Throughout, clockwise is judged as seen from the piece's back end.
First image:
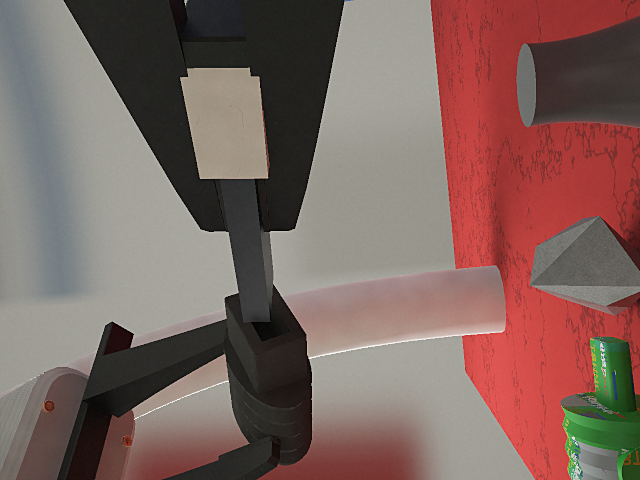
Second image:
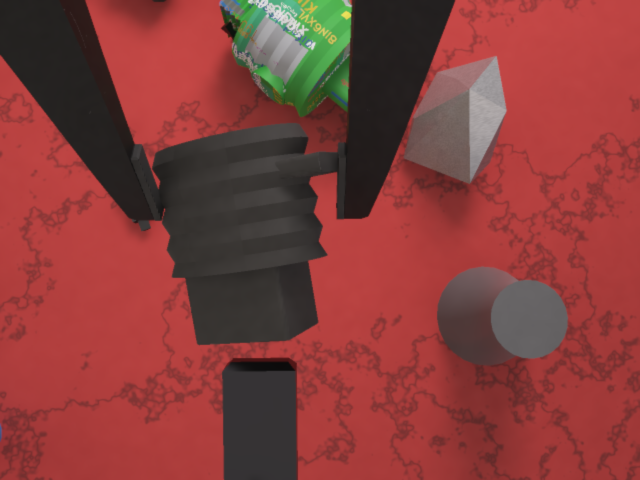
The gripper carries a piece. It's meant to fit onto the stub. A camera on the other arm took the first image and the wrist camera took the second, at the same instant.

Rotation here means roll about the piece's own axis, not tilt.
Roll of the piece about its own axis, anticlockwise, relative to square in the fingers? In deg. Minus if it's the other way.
-26
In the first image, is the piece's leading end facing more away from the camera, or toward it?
Toward
